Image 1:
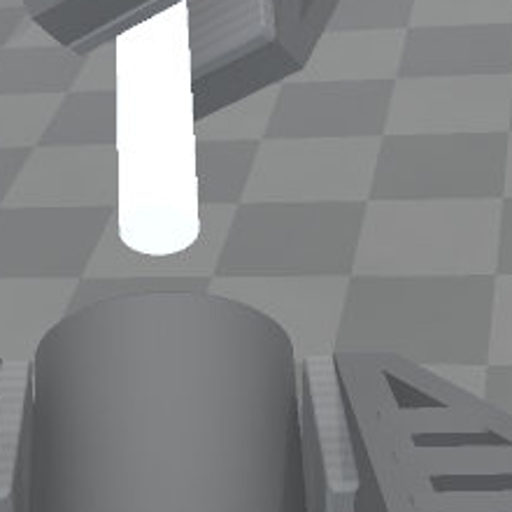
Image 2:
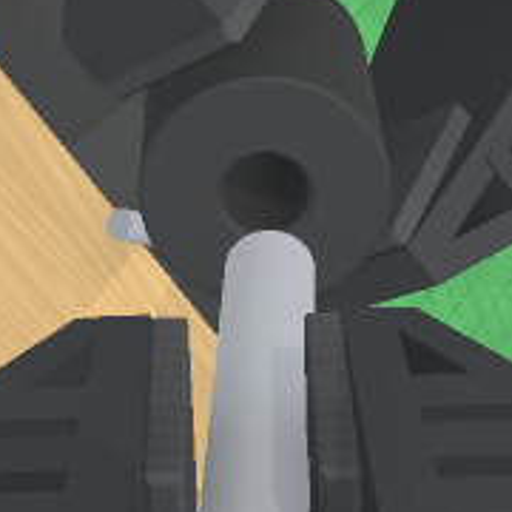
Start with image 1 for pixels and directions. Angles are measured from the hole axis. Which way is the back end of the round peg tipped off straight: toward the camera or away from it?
The back end is tipped away from the camera.
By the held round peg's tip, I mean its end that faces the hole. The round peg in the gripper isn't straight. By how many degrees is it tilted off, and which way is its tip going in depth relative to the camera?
4°, tip toward the camera
